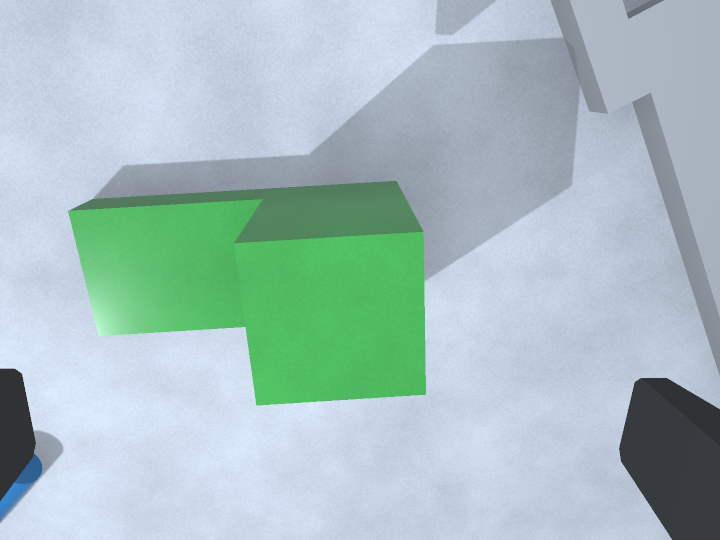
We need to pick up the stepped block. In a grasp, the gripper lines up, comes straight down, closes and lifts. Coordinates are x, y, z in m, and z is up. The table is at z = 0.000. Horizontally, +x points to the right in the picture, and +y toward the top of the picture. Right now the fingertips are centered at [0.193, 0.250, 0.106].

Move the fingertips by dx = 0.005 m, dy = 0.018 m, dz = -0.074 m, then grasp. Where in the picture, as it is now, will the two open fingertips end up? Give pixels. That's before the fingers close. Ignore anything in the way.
[171, 207] and [528, 216]

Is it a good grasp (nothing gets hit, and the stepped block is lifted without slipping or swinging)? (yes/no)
yes

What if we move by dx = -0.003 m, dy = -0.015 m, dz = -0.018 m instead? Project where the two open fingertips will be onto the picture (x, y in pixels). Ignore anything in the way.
[76, 422] and [561, 427]
